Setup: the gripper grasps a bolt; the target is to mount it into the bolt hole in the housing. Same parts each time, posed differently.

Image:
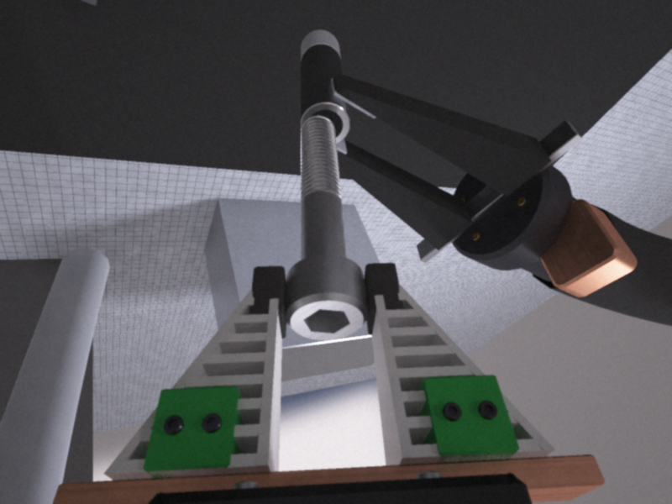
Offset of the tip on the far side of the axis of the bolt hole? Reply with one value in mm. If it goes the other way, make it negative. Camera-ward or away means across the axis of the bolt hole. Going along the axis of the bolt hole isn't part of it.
2.0

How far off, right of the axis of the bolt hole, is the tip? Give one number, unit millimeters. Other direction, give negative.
-3.5

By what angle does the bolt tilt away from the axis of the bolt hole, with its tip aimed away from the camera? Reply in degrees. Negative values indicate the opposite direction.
0
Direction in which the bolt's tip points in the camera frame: [-0.06, -0.75, 0.66]

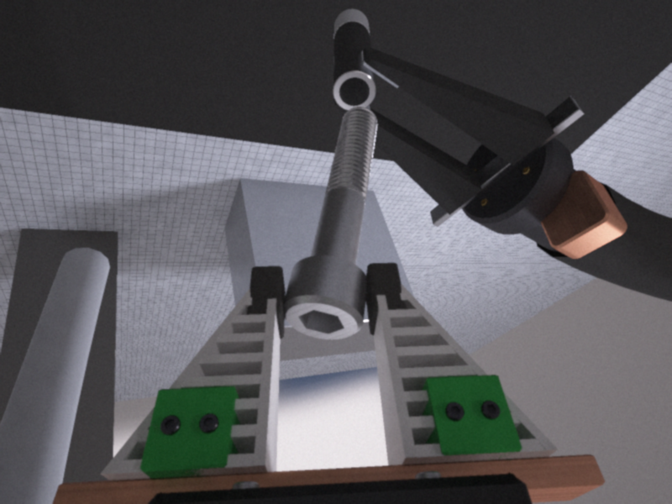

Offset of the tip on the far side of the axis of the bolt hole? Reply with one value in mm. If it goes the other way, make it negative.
-8.6

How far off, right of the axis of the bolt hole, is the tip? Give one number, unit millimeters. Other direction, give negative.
2.1

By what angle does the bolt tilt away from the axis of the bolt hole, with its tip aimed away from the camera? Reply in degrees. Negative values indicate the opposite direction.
-1
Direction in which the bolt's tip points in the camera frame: [0.15, -0.78, 0.61]

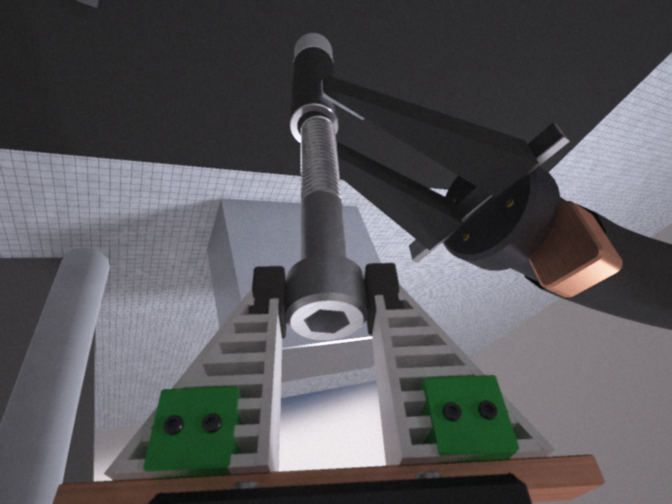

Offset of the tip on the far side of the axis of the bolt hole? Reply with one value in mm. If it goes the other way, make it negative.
-0.8

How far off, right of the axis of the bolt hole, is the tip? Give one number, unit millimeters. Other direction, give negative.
1.7

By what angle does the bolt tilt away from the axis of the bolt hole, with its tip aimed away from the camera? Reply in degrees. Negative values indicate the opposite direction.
0
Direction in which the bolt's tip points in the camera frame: [-0.06, -0.75, 0.66]

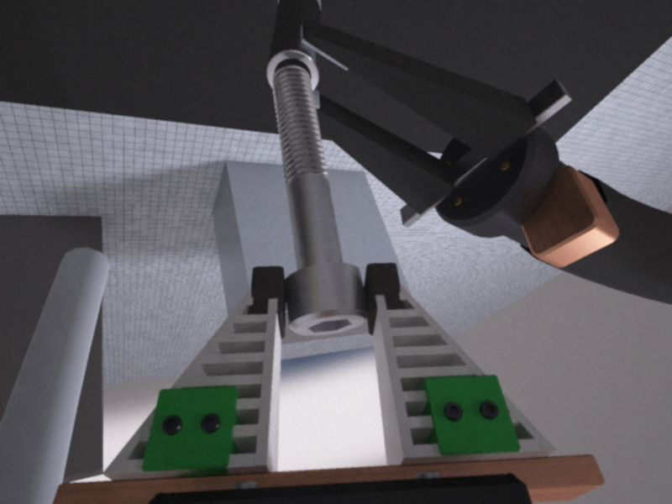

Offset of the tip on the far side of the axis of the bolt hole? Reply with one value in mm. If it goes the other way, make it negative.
-5.6

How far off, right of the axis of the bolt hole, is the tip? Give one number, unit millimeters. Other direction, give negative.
-0.5

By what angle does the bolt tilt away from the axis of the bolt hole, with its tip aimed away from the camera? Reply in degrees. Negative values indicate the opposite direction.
-11
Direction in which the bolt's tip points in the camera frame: [-0.16, -0.90, 0.40]

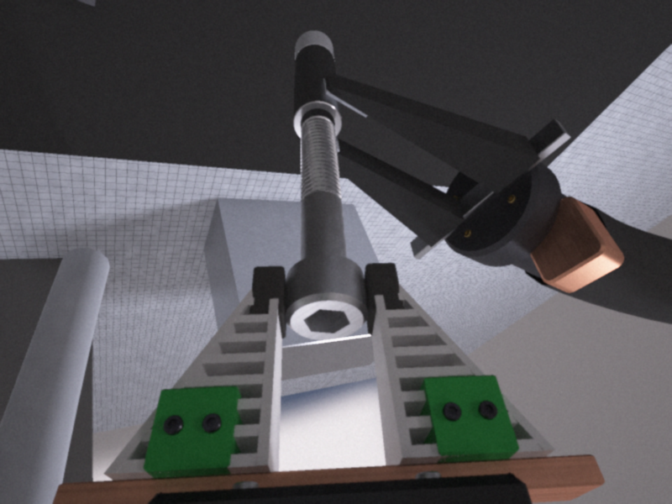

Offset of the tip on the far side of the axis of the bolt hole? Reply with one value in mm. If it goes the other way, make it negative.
0.0

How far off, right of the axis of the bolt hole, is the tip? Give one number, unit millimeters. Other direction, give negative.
0.0

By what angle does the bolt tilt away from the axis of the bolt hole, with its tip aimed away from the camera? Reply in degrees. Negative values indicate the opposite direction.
0
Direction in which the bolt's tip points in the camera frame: [-0.06, -0.75, 0.66]

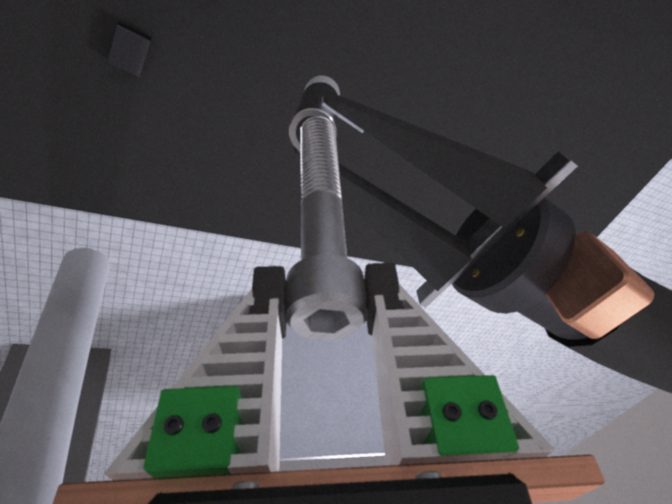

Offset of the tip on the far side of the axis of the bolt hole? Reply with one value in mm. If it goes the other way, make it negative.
-3.3

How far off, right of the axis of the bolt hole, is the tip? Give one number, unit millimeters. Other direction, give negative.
2.1

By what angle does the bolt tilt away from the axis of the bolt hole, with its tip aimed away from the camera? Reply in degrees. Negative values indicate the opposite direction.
-14
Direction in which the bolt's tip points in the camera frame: [-0.06, -0.75, 0.66]

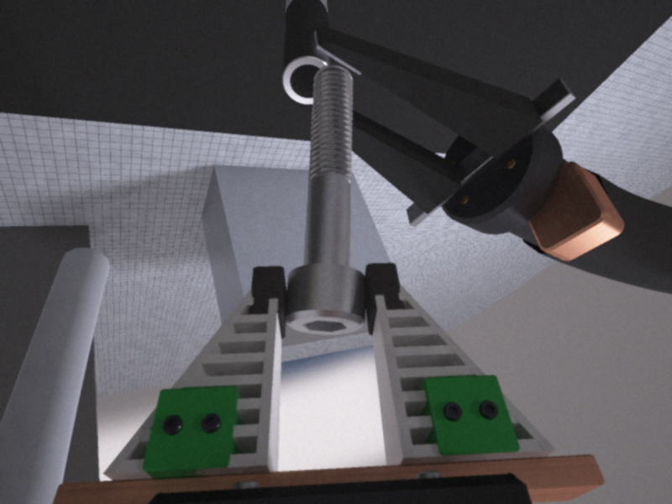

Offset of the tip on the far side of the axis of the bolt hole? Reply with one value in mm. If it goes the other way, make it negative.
-7.8

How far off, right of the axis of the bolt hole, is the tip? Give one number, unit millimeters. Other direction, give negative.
10.7

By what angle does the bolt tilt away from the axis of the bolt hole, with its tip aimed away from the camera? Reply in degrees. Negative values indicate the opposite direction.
-13
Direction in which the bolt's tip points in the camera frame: [0.02, -0.91, 0.42]

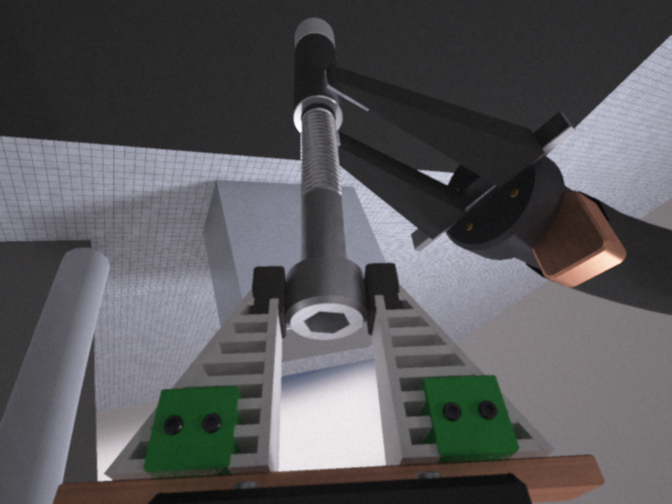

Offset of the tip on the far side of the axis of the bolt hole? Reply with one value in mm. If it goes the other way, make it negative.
0.0

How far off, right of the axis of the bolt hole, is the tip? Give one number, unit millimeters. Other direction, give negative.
0.0

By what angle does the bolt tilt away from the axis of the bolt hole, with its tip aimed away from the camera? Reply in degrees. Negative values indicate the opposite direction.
0
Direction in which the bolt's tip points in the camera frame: [-0.05, -0.78, 0.63]
